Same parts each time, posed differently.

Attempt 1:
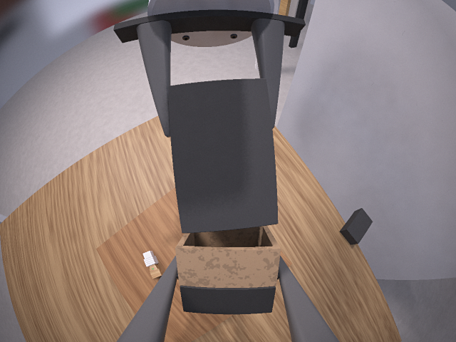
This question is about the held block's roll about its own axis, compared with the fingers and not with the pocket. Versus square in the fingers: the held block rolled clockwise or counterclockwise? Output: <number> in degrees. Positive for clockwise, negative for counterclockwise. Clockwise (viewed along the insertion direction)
5

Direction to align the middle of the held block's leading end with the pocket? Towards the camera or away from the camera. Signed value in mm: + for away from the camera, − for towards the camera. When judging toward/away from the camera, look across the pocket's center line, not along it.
6

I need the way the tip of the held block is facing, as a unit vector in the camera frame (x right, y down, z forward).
[0.09, 0.99, 0.08]

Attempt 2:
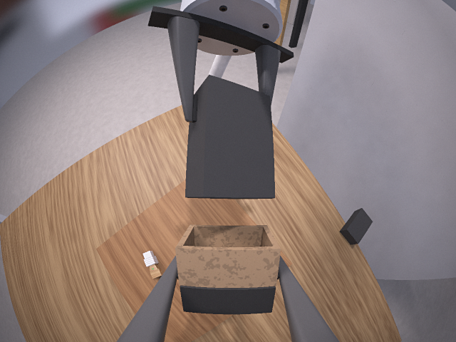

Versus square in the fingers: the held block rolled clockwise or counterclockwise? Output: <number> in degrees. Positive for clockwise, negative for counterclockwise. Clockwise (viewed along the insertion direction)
-1

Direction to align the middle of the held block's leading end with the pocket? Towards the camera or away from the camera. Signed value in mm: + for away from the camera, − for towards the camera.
-6

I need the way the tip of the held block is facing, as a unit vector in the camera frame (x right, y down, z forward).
[-0.01, 0.99, -0.16]

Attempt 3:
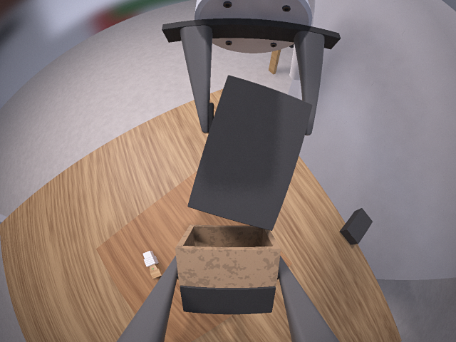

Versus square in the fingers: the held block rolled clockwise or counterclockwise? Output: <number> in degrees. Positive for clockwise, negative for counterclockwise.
-1

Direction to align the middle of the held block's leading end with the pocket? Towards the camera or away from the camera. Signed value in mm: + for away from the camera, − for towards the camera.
-2

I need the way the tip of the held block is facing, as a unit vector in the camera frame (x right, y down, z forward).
[-0.30, 0.95, 0.10]

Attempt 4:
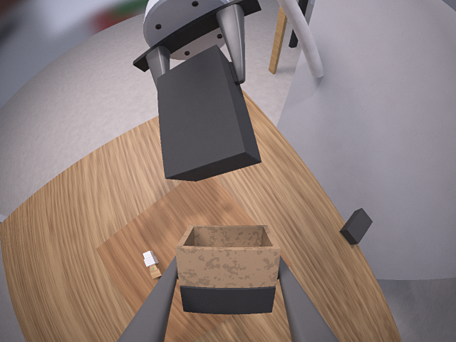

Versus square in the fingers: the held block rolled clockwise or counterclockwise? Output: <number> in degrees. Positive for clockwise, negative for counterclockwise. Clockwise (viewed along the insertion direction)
0

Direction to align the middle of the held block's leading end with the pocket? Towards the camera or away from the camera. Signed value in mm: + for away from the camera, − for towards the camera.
3

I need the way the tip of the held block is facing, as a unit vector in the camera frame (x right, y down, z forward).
[0.21, 0.96, -0.19]

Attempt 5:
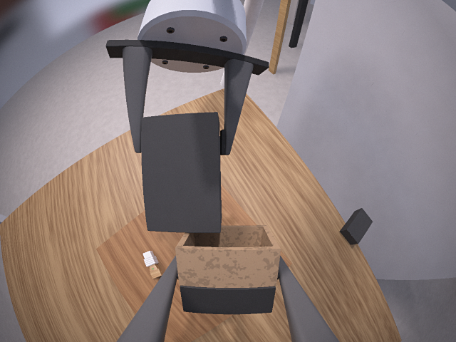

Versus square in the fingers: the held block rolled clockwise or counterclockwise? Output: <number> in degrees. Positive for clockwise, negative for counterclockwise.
21

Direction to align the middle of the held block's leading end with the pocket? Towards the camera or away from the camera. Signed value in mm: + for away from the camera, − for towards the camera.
-17

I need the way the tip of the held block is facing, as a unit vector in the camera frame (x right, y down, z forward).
[0.02, 1.00, 0.07]

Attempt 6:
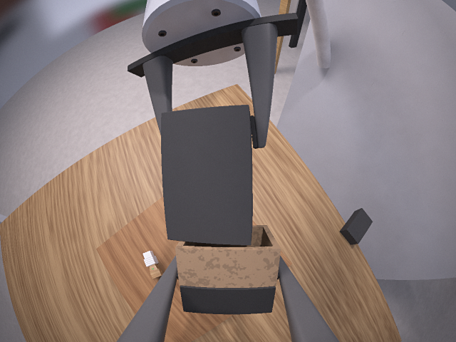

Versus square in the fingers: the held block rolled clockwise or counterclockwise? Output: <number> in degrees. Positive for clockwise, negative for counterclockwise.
-9

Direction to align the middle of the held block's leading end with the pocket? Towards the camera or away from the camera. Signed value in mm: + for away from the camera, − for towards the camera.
-2

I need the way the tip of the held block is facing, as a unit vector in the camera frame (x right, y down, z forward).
[0.02, 1.00, 0.06]

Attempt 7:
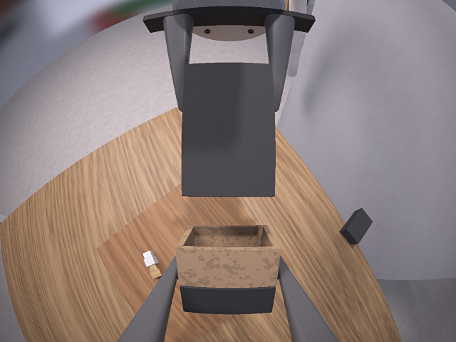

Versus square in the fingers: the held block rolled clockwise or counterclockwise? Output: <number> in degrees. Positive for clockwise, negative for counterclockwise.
0

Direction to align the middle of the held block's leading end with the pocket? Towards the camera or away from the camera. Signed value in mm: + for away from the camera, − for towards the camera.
0

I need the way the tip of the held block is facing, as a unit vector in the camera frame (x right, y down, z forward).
[0.00, 1.00, 0.04]

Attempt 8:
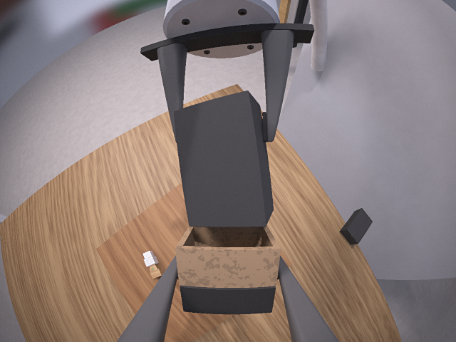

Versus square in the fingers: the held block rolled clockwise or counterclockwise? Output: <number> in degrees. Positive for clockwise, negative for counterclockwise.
9

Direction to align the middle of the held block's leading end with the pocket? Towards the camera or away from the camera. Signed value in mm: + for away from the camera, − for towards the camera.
-7

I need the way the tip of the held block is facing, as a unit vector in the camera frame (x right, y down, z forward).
[0.13, 0.99, 0.04]
